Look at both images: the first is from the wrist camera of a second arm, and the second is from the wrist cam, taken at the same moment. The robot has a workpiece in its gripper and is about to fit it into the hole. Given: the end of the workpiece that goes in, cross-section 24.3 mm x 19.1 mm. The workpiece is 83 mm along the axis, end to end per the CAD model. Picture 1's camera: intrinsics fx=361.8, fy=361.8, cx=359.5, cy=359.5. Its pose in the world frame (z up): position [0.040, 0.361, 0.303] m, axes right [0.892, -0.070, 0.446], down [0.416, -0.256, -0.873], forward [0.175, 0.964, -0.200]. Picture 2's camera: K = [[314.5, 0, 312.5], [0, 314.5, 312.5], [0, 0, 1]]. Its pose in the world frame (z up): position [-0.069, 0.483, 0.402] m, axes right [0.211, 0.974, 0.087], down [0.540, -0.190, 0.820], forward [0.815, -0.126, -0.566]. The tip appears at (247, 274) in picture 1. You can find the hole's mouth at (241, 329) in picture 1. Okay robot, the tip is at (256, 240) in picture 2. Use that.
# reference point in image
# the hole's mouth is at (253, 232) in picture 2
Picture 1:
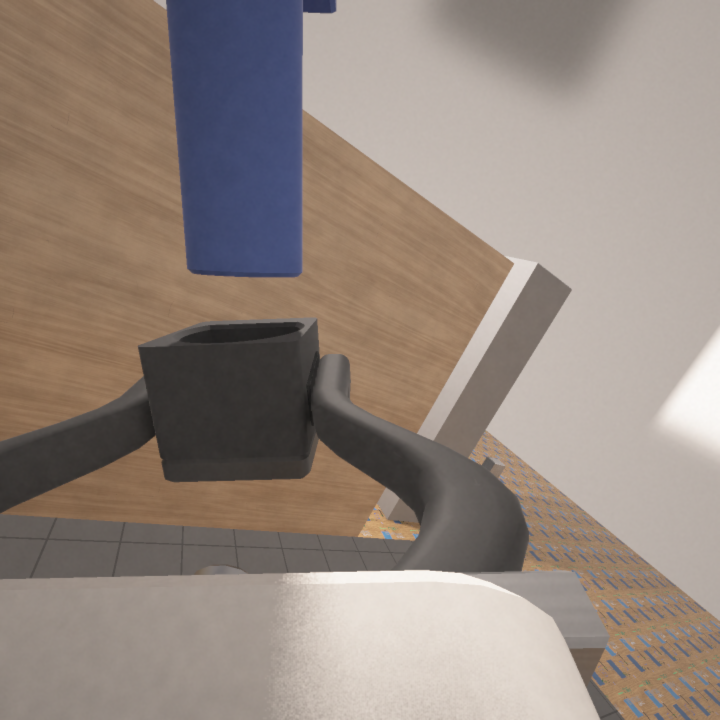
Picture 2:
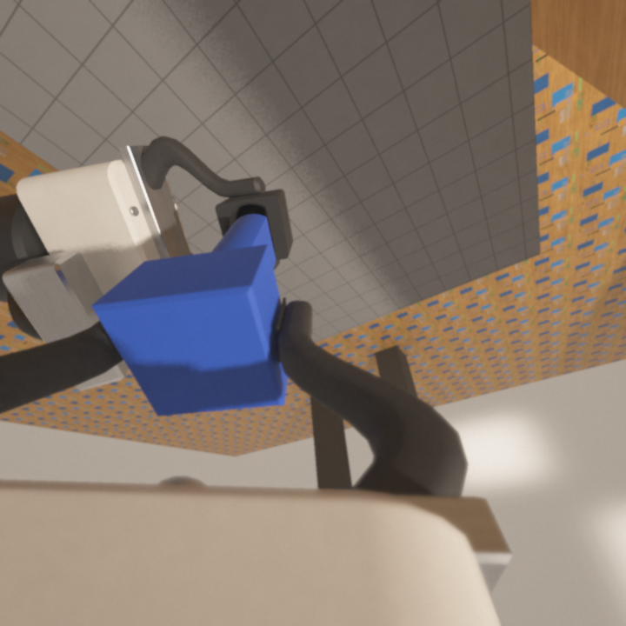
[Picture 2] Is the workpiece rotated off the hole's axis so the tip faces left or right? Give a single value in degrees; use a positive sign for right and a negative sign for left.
-1
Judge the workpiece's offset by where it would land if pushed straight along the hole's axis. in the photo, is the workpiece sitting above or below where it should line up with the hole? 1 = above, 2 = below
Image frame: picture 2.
2
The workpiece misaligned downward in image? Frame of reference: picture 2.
Yes
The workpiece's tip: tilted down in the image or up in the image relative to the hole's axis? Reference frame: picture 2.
Up
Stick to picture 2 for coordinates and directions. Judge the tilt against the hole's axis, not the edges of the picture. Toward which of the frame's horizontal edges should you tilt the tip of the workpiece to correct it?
Toward the bottom edge
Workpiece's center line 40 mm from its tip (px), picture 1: (239, 64)
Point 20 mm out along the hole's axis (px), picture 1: (229, 234)
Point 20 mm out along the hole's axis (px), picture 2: (243, 243)
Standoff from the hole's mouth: 12 mm
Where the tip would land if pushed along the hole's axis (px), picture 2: (261, 234)
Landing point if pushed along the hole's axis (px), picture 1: (253, 326)
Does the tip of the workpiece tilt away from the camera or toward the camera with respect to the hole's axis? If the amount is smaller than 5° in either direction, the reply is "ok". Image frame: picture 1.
ok
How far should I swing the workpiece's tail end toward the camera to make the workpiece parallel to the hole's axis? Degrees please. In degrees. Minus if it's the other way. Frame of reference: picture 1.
-1
